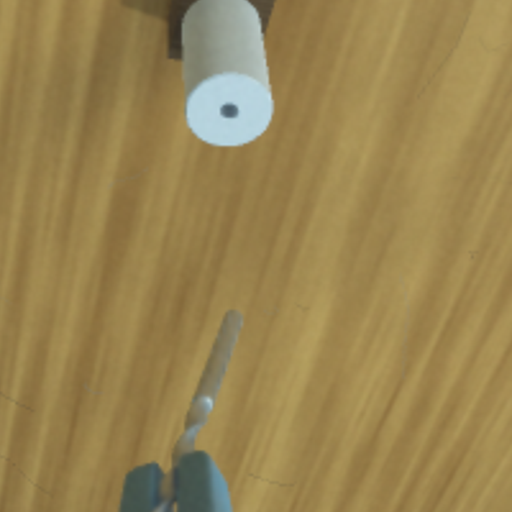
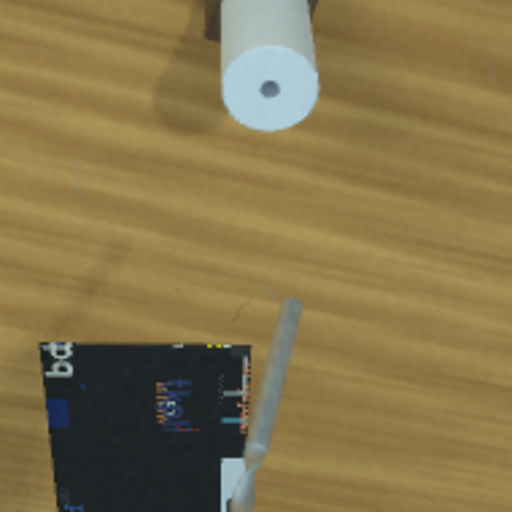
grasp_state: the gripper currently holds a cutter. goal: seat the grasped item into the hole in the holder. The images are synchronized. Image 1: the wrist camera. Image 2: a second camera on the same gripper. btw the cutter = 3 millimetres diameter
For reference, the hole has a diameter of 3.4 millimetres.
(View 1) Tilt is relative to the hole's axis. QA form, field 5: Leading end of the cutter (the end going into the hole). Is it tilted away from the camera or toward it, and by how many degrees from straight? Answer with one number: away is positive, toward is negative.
14°
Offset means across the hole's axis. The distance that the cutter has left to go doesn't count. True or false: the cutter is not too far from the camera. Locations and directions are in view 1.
False
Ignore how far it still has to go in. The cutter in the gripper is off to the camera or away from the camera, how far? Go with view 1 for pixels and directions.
Away from the camera, 1.2 mm.
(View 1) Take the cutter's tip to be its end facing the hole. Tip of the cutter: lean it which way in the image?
Left
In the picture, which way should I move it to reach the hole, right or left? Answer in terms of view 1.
right
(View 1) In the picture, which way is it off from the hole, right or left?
left
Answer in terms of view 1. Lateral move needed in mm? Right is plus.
2.0 mm
